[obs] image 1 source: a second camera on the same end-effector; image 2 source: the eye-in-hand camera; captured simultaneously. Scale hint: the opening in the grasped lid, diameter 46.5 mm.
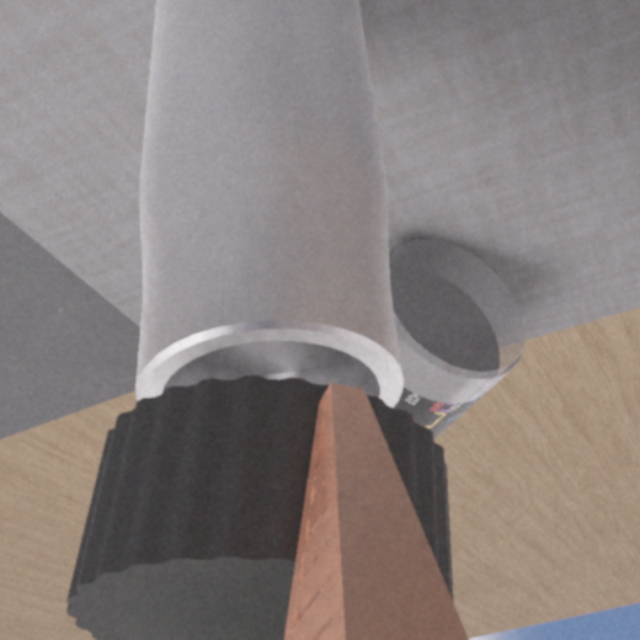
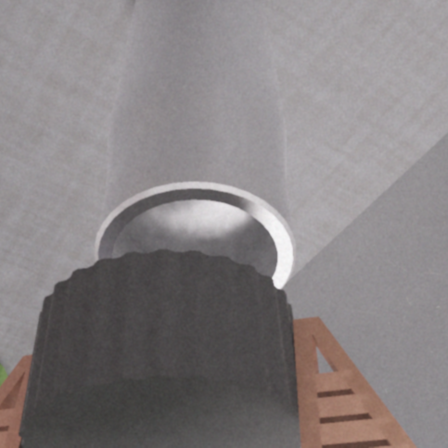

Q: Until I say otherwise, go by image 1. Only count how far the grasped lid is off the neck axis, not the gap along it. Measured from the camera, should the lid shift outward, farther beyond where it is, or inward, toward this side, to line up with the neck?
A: Outward

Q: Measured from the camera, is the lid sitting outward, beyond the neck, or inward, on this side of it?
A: Inward

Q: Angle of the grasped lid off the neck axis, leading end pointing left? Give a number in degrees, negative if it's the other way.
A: -7

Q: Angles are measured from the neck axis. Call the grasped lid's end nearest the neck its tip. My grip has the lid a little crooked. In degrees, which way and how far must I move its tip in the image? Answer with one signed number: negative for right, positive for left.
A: 7°

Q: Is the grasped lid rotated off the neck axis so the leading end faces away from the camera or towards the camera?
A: away

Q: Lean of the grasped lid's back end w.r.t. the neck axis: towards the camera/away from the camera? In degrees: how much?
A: towards, 2°
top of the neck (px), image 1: (272, 400)
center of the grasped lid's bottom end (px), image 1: (278, 467)
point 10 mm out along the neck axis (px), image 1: (274, 454)
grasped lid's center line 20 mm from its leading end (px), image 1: (265, 599)
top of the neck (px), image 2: (195, 262)
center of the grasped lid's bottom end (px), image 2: (168, 325)
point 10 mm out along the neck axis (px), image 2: (195, 297)
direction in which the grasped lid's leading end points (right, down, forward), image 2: [-0.06, -0.74, 0.67]
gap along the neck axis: 15 mm
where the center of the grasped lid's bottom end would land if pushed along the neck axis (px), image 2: (171, 270)
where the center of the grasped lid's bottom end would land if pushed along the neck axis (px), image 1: (275, 381)
